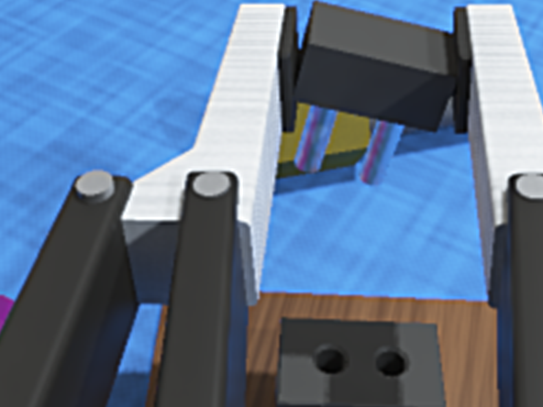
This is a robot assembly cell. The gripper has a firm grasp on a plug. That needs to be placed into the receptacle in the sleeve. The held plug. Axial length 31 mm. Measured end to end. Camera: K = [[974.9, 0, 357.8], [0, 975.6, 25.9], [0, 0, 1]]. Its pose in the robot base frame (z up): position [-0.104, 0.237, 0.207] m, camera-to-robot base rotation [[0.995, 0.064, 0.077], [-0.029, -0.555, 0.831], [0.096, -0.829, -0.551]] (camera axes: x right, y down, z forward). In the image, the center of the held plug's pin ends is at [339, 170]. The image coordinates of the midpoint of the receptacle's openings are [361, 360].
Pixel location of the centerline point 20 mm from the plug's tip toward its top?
[368, 85]

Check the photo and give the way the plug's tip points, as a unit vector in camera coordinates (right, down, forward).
[-0.26, 0.80, 0.54]

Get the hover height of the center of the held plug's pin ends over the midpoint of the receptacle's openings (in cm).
4.06

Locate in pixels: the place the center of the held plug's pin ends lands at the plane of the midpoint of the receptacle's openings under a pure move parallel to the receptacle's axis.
[322, 318]

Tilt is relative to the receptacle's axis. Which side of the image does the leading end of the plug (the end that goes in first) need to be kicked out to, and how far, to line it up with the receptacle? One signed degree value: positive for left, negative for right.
-9°

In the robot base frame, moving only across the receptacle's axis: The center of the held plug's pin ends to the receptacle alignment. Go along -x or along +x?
+x

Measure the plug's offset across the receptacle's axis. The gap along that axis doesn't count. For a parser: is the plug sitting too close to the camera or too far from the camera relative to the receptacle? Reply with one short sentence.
It is too far from the camera.

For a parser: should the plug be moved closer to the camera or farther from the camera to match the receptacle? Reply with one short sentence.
It should be moved closer to the camera.

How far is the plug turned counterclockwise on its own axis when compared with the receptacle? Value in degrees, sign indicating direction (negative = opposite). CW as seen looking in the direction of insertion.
-3

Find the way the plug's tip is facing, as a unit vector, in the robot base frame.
[-0.16, 0.01, -0.99]

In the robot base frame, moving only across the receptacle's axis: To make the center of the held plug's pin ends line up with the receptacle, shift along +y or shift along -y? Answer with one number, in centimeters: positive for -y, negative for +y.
+1.00
